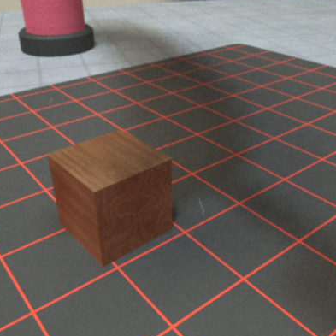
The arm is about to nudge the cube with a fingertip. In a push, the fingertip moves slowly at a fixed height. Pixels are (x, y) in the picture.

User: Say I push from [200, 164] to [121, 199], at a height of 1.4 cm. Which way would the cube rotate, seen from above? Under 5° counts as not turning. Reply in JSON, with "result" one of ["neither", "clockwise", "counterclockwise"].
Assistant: {"result": "neither"}
